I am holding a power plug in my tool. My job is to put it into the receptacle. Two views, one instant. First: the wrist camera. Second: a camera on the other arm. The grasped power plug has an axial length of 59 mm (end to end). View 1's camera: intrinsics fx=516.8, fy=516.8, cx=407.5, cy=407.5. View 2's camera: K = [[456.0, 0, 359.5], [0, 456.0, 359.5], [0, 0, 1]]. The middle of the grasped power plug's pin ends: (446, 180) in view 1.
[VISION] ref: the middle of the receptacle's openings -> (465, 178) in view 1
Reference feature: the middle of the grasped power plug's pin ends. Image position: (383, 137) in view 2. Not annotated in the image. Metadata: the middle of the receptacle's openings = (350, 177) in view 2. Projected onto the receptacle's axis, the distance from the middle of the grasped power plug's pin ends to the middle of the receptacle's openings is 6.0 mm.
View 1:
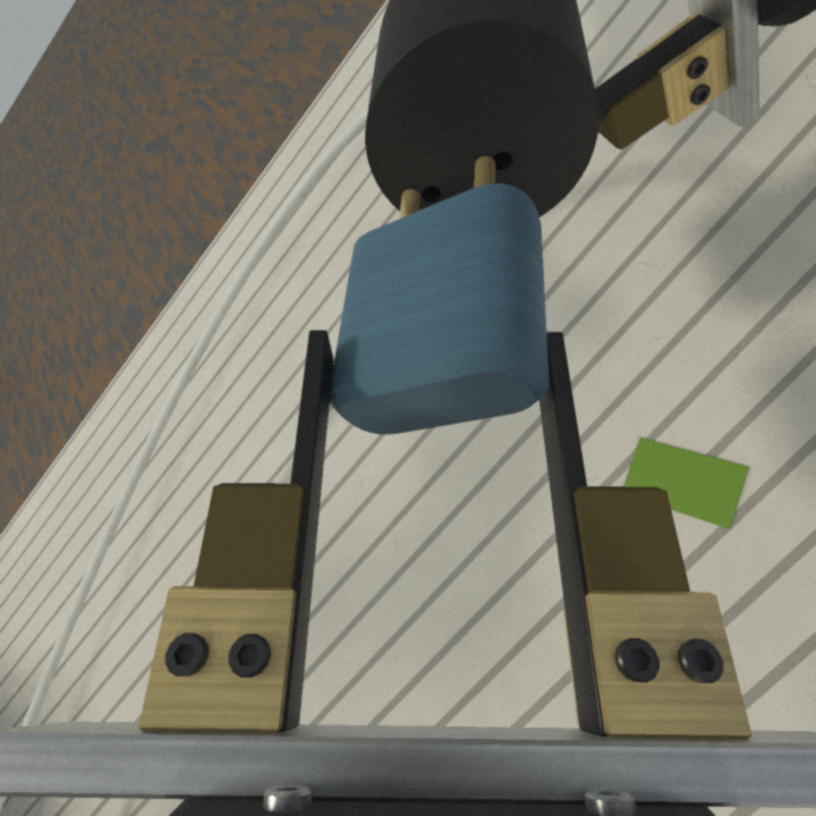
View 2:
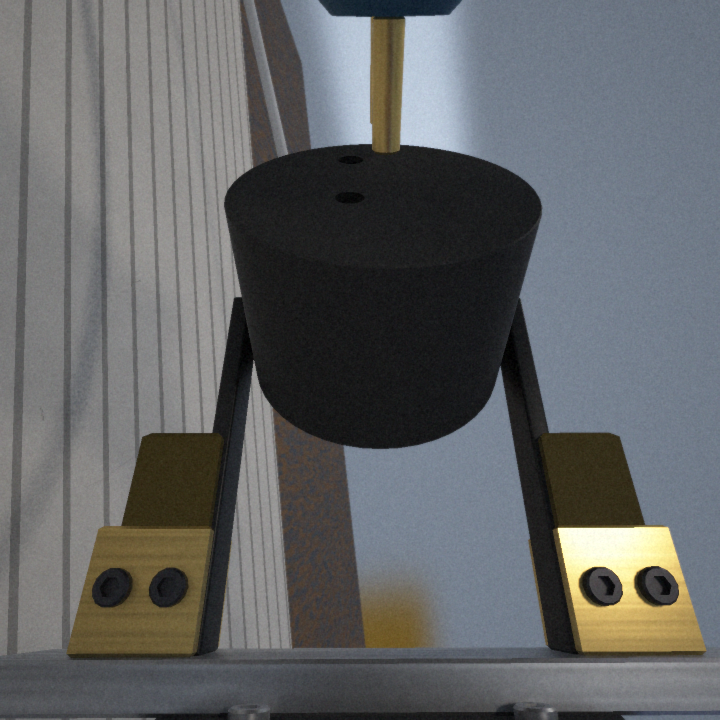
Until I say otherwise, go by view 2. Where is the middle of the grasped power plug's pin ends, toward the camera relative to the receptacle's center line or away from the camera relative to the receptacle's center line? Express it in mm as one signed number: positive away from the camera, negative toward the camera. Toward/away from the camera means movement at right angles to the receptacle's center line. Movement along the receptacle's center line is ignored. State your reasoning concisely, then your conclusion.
View 2: leading end at (383, 137), receptacle at (350, 177)
View 1: leading end at (446, 180), receptacle at (465, 178)
Let g be the gap along the axis, d the offset away from view 2's camera, and s the offset to the right in view 2
s ≈ 5.7 mm
In view 2 it looks 6.3 mm out along the axis: 0.94 g + 0.33 d - 0.01 s = 6.3
In view 1 it looks -4.3 mm across the axis (right is positive): -0.91 d - 0.41 s = -4.3
Solving: g = 6.0 mm, d = 2.2 mm
Answer: 2.2

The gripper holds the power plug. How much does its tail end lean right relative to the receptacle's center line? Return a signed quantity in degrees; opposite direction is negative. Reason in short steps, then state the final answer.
Leading end at (383, 137)
10 mm back along its center line: (384, 69)
If it were straight, that would be at (385, 70)
The difference has a component of 0.9 px left
At about 6.27 px/mm, that's 0.9 / 6.27 = 0.1 mm
Its tail end leans asin(0.1 / 10) = 1° that way, so its leading end points right
Answer: -1

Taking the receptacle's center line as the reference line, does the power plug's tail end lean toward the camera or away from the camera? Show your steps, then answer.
If it were straight, the power plug would be seen about 75° from end-on
It's seen about 77° from end-on
Its tail end leans 77 - 75 = 2° away from the camera, so its leading end points toward the camera
Answer: Away

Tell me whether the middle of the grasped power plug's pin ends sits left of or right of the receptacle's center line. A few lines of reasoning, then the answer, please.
Leading end at (383, 137), receptacle at (350, 177)
Gap along the axis ≈ 6.0 mm
Pushed straight in, it lands at (382, 173)
Its miss has a component of 31.8 px right
Scale that way ≈ 5.54 px/mm
Offset = 31.8 / 5.54 = 5.7 mm
Answer: Right

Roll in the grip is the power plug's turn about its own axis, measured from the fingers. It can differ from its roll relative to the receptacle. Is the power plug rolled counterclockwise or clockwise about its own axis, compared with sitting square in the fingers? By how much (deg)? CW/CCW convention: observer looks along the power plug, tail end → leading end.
Counterclockwise, 31°
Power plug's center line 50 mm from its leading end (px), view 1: (434, 365)
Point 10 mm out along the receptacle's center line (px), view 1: (465, 206)
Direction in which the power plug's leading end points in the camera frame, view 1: [0.08, -0.89, 0.45]
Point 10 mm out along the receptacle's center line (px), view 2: (349, 115)
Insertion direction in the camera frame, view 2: [0.00, 0.76, 0.66]
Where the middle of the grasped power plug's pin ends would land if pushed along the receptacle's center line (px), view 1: (447, 163)

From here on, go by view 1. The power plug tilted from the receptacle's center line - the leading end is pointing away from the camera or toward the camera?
Toward

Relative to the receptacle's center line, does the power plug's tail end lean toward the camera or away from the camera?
Away
